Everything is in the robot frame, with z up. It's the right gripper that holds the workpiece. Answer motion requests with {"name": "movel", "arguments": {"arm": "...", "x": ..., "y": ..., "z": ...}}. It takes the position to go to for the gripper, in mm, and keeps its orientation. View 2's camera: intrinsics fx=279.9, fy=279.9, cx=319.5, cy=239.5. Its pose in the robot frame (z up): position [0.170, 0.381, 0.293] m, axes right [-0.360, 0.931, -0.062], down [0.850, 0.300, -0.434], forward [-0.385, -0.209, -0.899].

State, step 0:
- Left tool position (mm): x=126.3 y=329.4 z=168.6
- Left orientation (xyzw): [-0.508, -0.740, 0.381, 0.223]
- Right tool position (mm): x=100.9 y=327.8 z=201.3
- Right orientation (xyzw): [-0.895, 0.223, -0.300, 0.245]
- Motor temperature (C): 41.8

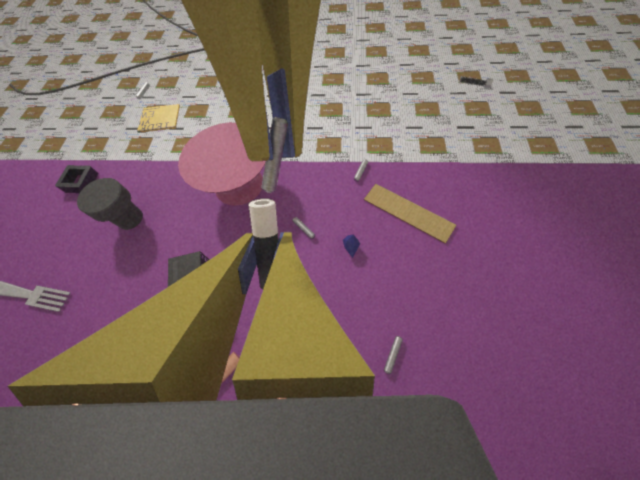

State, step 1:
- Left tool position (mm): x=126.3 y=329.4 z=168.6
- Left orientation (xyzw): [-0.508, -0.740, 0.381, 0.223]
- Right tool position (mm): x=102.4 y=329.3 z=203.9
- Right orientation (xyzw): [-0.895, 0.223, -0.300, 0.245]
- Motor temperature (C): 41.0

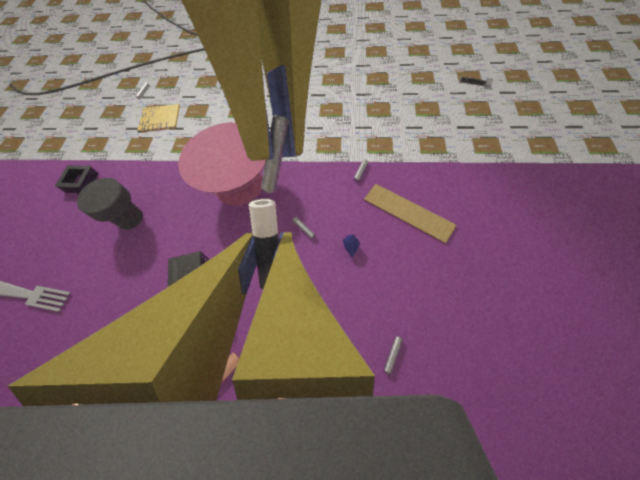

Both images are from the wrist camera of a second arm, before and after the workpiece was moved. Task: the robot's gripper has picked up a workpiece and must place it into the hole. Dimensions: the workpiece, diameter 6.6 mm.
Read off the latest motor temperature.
41.0 C

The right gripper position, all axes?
x=102.4 y=329.3 z=203.9

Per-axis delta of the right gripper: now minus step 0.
x=1.5 y=1.5 z=2.6
